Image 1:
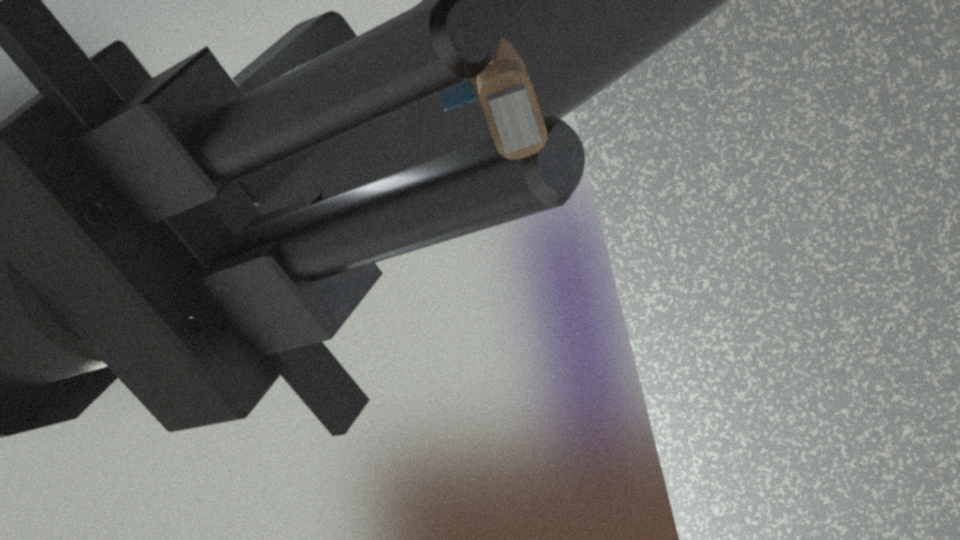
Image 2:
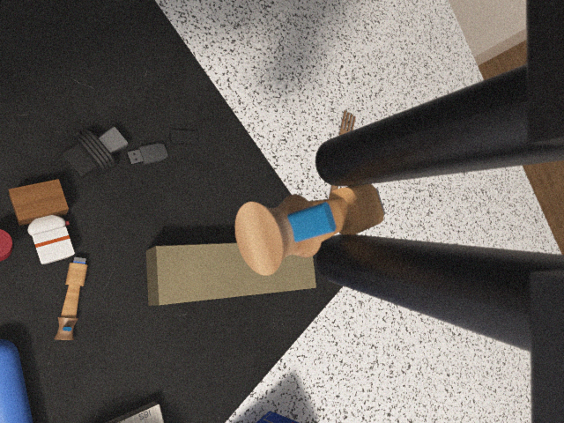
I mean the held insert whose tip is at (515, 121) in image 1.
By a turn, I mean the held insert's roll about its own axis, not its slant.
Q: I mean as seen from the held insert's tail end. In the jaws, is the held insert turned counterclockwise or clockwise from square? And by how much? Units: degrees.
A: counterclockwise, 15°
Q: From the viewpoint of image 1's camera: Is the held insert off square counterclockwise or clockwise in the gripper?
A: clockwise
